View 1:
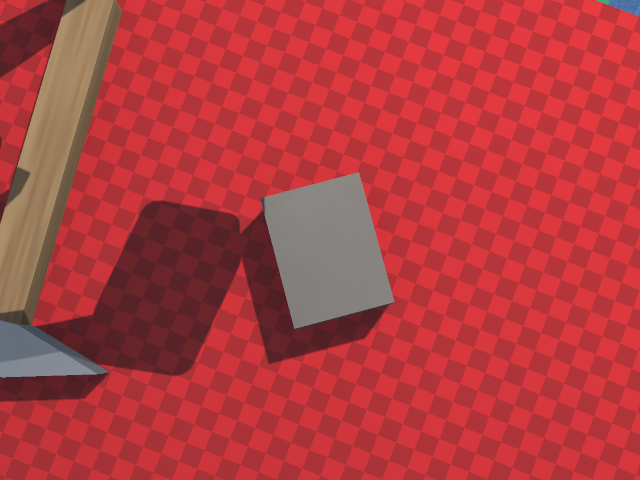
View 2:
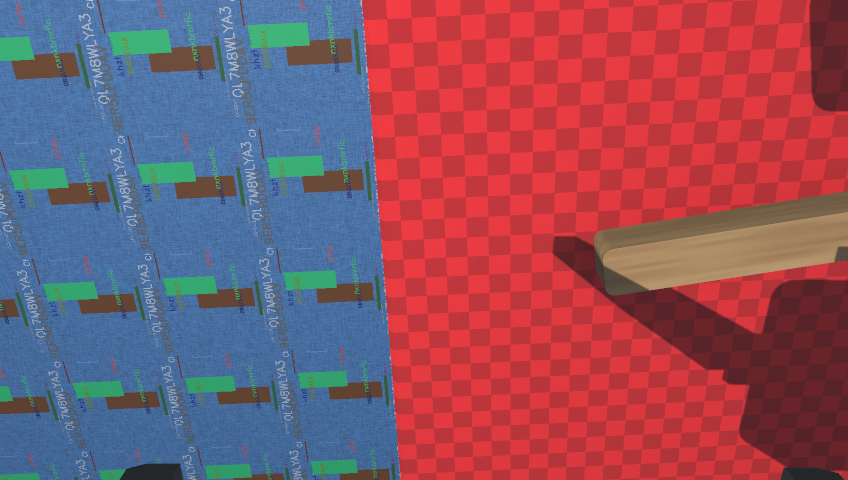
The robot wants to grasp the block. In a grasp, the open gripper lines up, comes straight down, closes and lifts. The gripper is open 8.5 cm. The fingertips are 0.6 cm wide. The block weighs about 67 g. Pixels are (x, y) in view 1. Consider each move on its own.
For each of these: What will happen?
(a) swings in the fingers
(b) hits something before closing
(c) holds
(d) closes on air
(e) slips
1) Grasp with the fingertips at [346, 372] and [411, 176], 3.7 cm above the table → d
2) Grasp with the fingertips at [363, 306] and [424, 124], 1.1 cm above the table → b
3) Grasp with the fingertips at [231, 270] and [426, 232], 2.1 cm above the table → c
